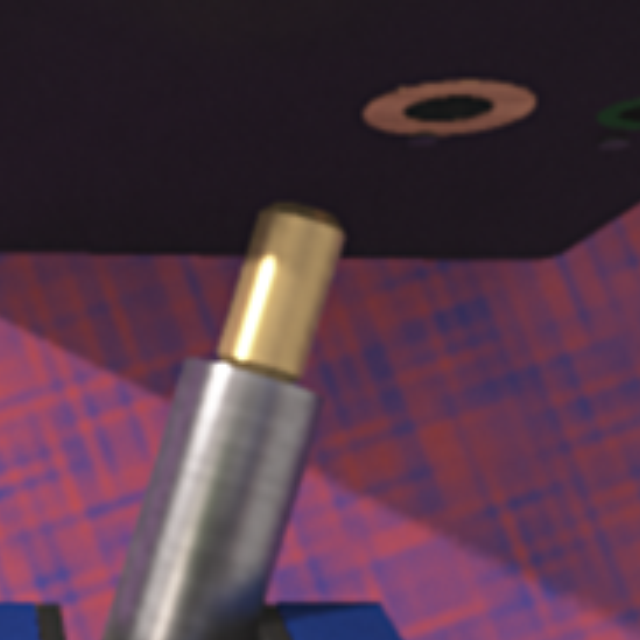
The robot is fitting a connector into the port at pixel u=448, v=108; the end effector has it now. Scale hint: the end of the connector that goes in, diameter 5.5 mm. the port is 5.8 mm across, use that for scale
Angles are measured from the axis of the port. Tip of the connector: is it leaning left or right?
Right.
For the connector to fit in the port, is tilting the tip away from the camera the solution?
Yes
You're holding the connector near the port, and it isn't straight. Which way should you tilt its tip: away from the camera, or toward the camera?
away
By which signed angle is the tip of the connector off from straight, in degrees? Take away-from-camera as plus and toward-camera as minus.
-5°
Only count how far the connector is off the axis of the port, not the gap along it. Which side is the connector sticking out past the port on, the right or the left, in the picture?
left
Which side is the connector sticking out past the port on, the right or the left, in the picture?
left
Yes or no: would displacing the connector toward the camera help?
No
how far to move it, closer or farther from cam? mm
farther, 4.4 mm
